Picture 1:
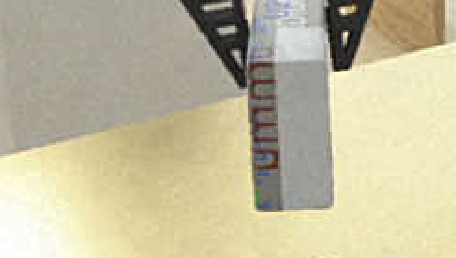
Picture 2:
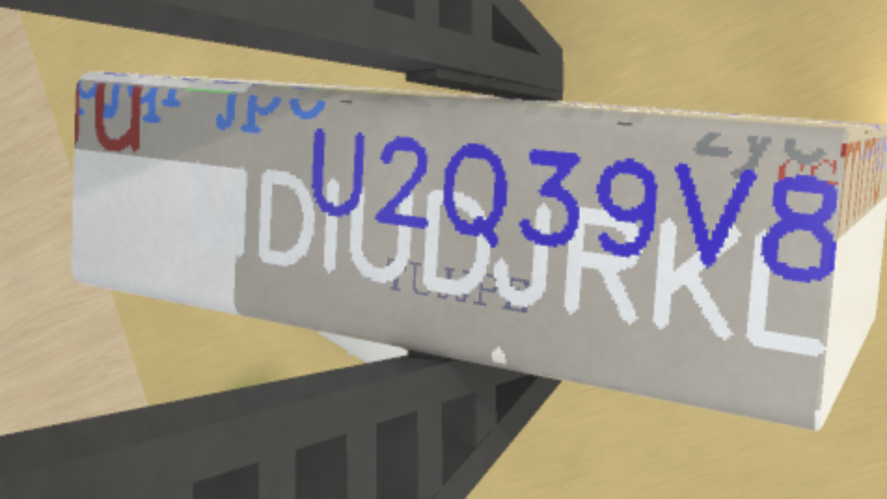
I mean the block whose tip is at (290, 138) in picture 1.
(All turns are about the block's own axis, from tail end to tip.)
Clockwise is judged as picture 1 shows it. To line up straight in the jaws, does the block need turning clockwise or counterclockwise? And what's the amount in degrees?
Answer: counterclockwise, 5°
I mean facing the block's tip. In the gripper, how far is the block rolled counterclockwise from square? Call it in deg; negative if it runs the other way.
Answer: -5
